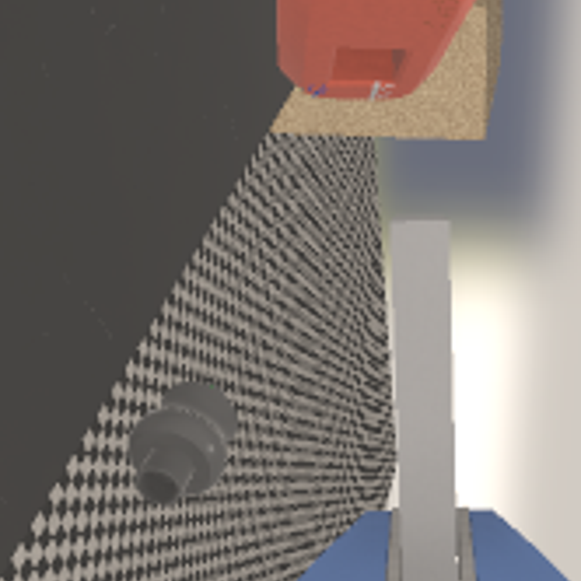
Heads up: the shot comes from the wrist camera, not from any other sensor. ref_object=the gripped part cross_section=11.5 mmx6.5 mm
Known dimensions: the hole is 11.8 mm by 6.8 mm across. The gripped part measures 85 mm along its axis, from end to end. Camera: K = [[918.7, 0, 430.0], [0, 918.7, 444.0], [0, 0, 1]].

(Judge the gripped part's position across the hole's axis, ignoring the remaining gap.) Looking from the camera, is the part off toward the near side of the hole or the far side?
Far side

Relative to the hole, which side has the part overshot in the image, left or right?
Right
